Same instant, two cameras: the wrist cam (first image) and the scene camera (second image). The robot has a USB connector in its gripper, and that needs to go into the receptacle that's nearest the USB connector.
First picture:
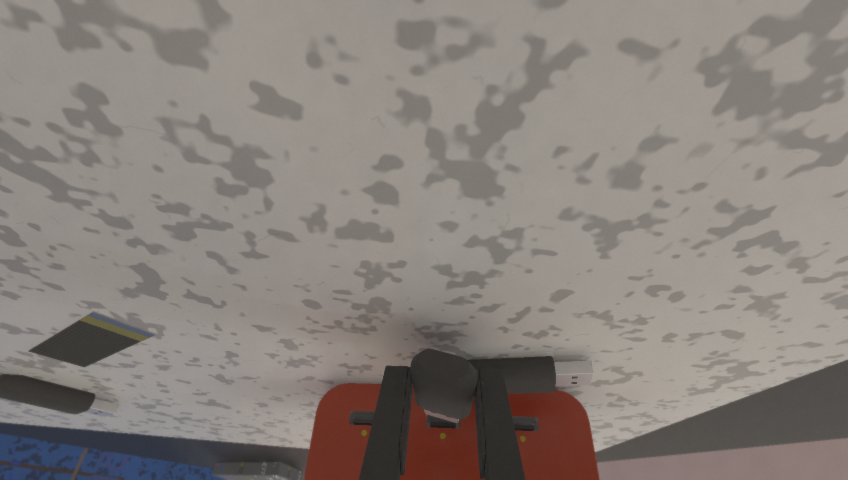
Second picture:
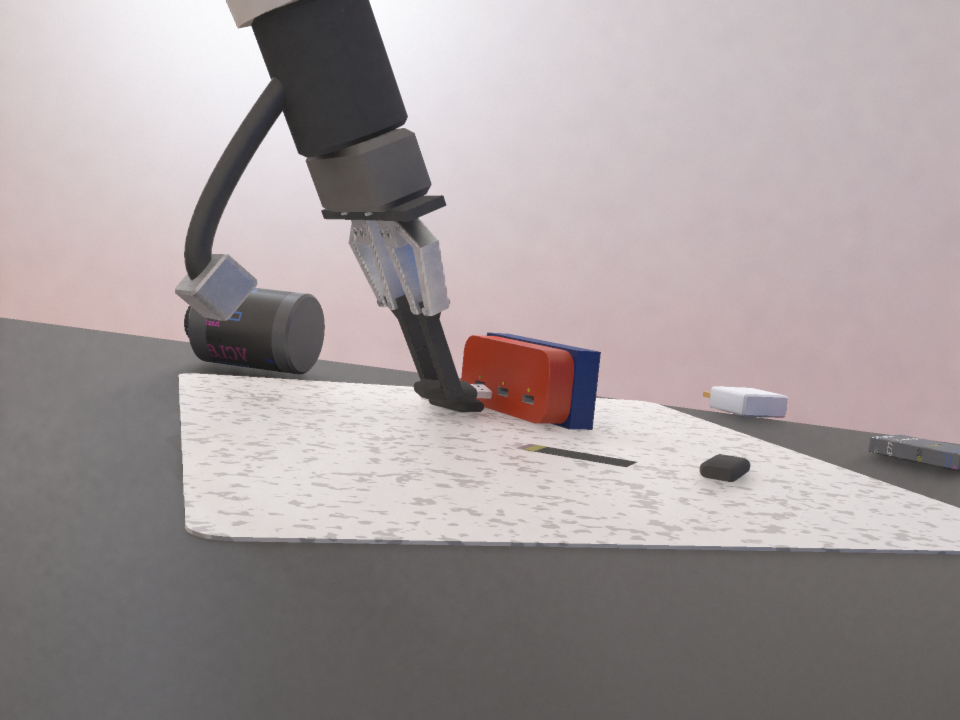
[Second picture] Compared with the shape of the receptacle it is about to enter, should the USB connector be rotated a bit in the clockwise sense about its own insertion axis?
No
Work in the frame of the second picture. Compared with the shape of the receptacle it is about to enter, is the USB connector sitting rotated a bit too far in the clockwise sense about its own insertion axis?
Yes
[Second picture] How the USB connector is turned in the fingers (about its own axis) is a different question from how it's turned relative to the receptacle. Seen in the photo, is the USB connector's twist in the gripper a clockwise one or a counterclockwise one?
It's a clockwise twist.
